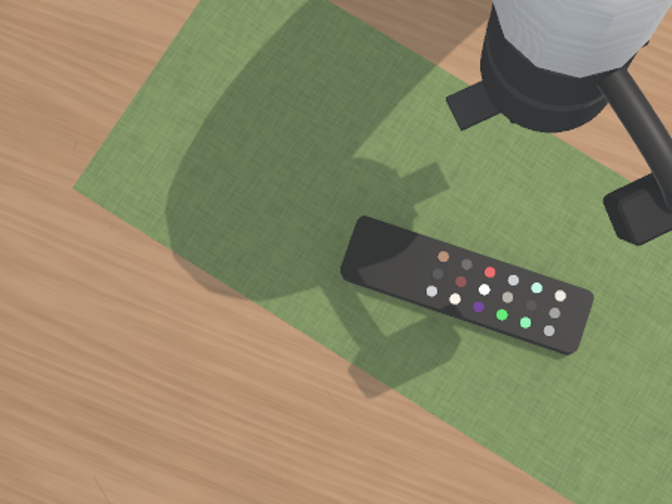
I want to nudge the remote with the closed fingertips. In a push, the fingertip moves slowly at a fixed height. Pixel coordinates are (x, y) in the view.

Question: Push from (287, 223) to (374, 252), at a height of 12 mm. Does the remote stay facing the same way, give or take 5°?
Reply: Yes
